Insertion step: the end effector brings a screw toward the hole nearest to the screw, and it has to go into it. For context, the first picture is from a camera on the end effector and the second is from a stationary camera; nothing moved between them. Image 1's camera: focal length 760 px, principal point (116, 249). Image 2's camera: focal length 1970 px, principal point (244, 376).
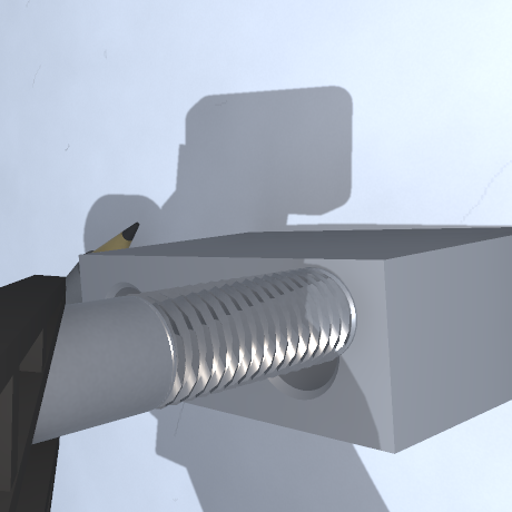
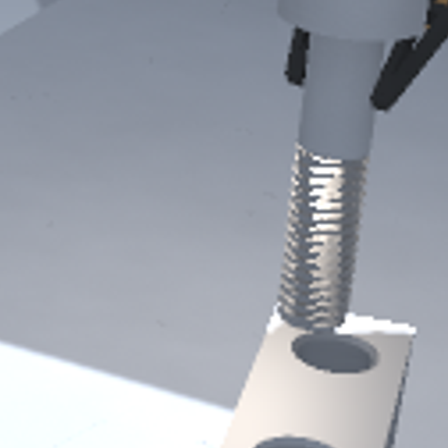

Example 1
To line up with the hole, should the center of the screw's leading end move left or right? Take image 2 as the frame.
right
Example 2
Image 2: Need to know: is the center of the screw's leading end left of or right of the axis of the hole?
left
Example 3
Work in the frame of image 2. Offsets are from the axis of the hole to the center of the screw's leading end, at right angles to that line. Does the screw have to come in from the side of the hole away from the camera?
Yes
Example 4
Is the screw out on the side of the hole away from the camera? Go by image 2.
Yes
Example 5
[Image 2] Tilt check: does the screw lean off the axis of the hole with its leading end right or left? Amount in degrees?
1° right
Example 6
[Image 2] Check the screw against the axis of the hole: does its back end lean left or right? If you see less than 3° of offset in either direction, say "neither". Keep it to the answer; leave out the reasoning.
neither
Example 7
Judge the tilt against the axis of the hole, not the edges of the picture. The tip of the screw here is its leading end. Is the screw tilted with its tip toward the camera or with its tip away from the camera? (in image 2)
It's tilted 2° with its tip toward the camera.
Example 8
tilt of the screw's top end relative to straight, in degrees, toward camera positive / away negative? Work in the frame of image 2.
-2°
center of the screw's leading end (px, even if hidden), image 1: (318, 313)
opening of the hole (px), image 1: (294, 346)
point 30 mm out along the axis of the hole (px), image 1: (195, 373)
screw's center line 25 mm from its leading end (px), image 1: (236, 331)
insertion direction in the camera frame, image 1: [0.79, -0.10, 0.60]
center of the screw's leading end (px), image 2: (311, 317)
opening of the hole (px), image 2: (335, 351)
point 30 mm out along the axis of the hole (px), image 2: (351, 251)
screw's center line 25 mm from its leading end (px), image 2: (322, 232)
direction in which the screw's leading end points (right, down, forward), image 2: [-0.10, 0.89, 0.45]
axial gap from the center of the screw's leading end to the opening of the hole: 3.8 mm
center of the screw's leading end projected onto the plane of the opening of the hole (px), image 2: (310, 329)
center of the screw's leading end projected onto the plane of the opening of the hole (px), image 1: (329, 310)
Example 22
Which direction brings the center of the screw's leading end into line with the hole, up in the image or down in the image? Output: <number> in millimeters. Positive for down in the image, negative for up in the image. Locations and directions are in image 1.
+5.3
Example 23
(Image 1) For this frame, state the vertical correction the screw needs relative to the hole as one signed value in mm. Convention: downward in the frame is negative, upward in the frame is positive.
-5.3 mm
